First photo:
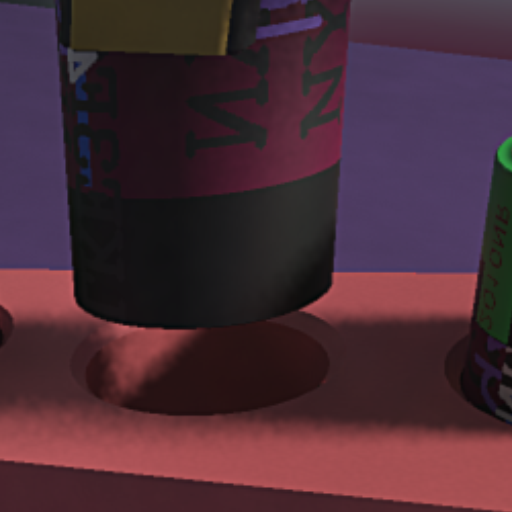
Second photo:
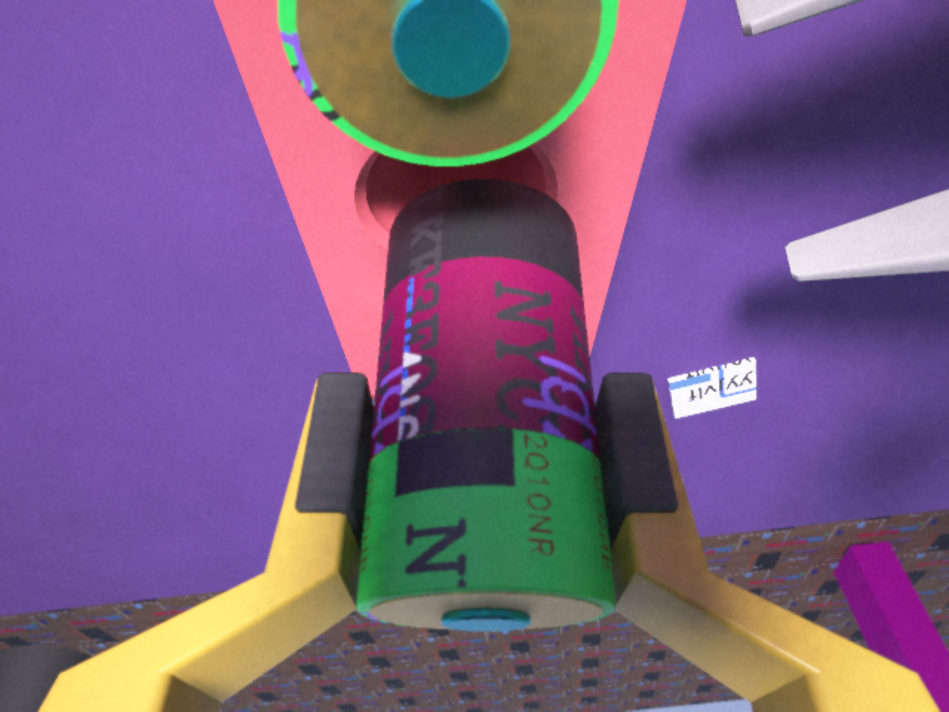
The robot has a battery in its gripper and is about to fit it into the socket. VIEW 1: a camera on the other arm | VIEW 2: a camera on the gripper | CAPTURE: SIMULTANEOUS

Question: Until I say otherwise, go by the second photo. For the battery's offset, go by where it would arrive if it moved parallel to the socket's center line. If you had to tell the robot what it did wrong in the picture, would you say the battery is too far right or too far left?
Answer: I'd say it's too far right.
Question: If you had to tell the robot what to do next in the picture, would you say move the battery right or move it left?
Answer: I'd say move it left.
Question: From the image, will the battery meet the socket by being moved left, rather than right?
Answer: Yes
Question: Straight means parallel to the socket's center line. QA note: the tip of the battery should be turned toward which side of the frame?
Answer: Left
